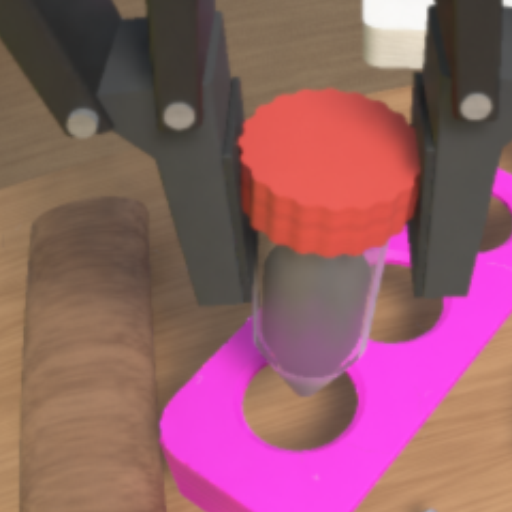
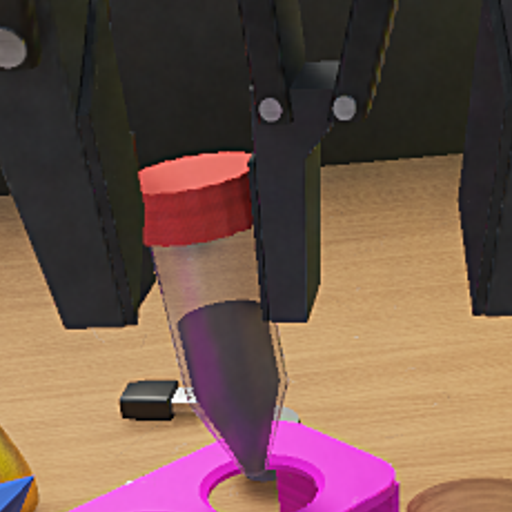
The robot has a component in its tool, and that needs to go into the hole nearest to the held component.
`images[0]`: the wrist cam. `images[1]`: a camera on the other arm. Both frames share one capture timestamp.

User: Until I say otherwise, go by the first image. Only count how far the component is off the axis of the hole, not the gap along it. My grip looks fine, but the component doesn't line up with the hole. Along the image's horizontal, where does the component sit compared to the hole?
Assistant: To the right of it.
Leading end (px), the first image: (304, 385)
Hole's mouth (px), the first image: (299, 395)
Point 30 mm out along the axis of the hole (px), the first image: (291, 321)
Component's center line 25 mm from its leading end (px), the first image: (311, 324)
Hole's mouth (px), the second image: (262, 485)
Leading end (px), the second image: (255, 470)
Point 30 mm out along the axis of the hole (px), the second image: (252, 381)
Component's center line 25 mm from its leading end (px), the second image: (236, 383)
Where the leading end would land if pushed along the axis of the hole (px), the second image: (256, 485)
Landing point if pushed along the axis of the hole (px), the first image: (305, 395)
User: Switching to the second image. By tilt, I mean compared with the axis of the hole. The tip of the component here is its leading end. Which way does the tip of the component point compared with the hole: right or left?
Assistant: Right
